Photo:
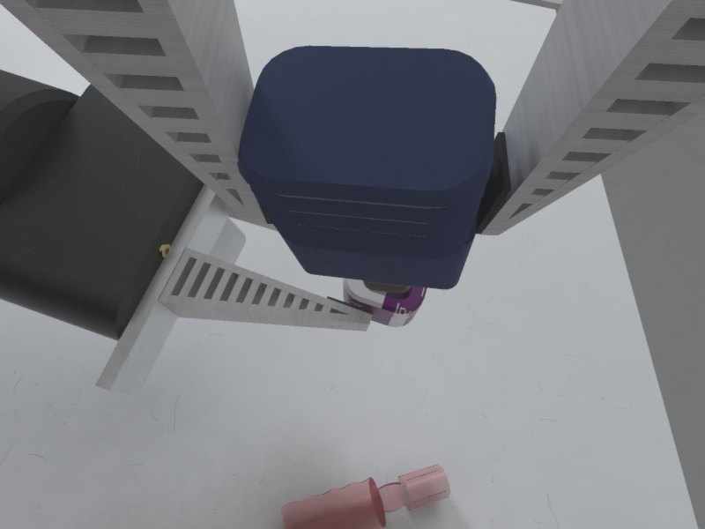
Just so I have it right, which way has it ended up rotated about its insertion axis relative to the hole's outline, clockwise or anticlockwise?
Anticlockwise

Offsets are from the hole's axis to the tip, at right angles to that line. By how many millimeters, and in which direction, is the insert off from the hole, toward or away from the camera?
3.9 mm toward the camera

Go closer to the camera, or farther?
Farther.

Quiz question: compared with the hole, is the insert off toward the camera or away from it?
Toward it

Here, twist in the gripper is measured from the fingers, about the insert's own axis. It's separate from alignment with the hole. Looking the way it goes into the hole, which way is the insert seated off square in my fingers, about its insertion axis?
Clockwise

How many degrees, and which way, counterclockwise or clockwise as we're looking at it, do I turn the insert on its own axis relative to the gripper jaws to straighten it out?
6 degrees counterclockwise

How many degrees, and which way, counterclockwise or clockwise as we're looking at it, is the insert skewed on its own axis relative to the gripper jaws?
6 degrees clockwise

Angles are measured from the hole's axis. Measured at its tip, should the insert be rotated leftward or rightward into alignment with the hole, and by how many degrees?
Leftward, 7°

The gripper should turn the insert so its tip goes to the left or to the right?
So the tip goes to the left.

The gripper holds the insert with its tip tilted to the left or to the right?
The tip is tilted to the right.

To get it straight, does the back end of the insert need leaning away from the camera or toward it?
Away from the camera

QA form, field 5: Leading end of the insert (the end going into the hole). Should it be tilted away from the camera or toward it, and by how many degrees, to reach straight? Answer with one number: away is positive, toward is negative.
-4°

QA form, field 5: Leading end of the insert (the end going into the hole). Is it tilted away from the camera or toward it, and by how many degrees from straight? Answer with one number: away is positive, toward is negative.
4°
